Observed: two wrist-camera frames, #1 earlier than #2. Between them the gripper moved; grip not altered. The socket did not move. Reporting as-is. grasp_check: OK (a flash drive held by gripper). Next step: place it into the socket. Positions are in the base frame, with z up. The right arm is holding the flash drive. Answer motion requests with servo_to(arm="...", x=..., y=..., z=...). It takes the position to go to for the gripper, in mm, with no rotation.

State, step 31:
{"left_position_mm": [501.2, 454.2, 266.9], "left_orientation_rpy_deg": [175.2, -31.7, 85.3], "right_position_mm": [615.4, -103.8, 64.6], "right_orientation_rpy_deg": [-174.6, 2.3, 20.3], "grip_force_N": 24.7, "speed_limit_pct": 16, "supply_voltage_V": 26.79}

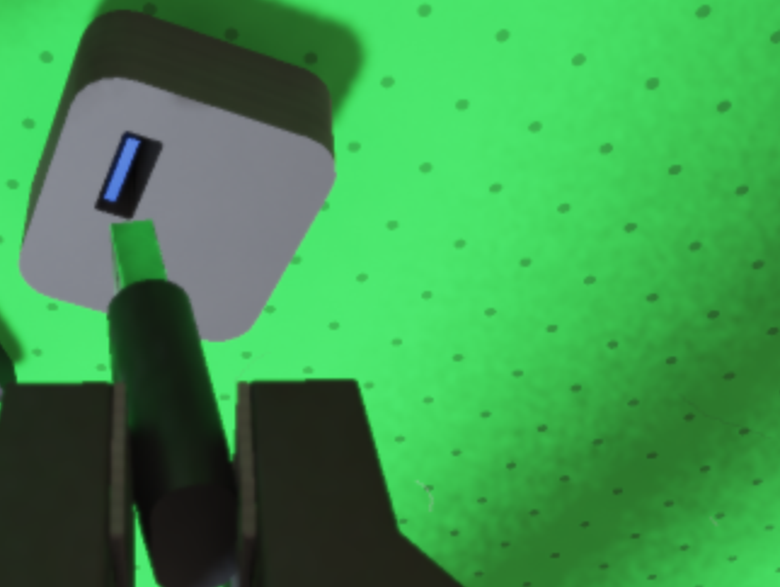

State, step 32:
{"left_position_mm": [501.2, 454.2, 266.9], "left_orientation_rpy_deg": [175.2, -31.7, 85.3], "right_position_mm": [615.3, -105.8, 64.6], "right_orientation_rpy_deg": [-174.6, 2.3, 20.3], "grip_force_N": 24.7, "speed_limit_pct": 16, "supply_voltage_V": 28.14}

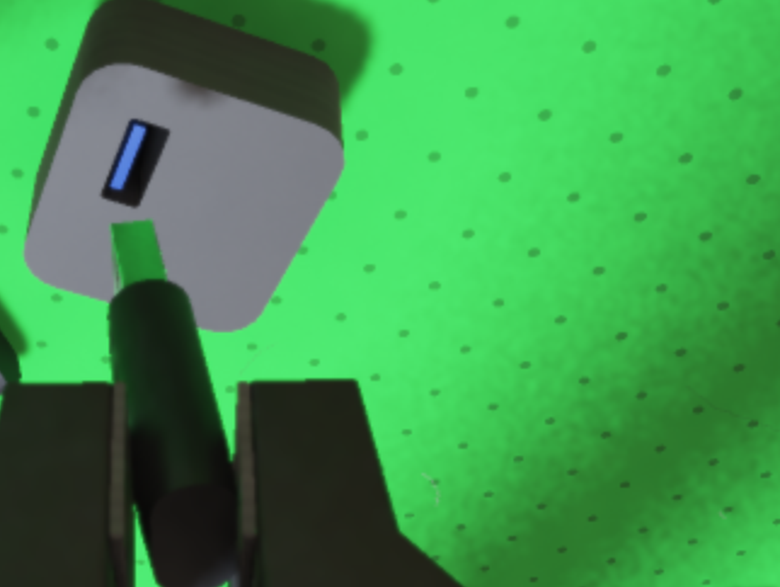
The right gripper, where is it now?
[615.3, -105.8, 64.6]
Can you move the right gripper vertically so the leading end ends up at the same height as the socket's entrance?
servo_to(arm="right", x=615.3, y=-105.8, z=42.0)
